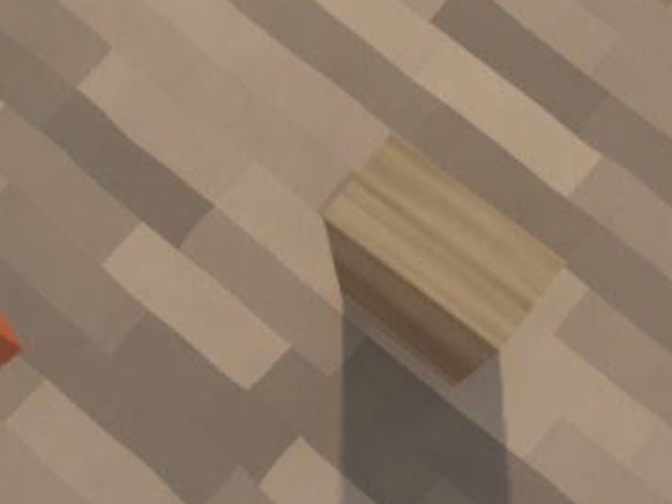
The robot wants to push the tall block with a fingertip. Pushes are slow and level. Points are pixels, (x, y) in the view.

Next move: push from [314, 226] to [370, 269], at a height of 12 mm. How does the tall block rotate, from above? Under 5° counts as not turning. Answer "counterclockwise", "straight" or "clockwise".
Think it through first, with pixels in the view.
In the view, it goes mostly right.
The center of mass is at [429, 285]. Projected to the push's height, it's at [421, 309].
The push's line passes through the center of mass.
Pushing right, through the center of mass, slides it with almost no turn.
Answer: straight
